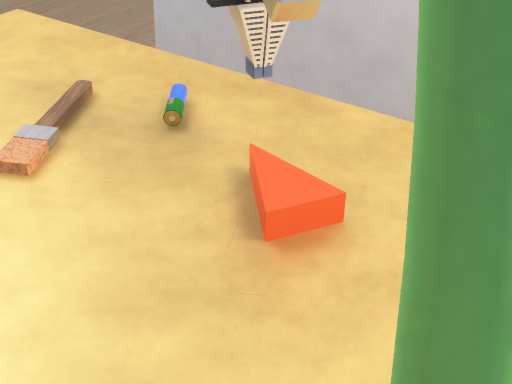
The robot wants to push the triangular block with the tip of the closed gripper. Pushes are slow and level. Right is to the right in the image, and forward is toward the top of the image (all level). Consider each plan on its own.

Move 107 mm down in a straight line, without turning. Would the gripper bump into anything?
Yes

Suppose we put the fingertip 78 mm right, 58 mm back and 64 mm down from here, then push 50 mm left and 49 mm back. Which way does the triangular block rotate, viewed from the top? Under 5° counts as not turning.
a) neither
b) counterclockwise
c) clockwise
c

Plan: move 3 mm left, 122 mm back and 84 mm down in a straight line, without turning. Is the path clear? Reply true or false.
false

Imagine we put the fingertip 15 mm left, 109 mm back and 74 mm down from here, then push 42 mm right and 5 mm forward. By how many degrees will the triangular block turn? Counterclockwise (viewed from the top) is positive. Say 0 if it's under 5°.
23

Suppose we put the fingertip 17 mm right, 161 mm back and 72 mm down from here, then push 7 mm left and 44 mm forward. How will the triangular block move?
It slides, and turns clockwise by about 15° (seen from above).

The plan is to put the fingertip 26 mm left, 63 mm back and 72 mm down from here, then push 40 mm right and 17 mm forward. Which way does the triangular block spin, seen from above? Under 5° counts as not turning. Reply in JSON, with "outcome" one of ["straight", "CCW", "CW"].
{"outcome": "CW"}

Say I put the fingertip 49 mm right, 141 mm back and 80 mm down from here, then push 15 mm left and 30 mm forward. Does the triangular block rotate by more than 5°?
No

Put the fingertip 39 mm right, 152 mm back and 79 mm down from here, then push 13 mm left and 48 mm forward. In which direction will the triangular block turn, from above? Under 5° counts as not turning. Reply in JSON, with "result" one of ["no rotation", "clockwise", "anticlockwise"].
{"result": "no rotation"}

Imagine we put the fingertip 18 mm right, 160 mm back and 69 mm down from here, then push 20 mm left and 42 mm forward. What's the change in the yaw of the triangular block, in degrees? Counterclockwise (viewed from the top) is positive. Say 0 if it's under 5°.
-28

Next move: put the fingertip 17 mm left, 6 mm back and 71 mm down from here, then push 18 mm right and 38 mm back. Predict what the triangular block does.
It slides along with almost no turn.
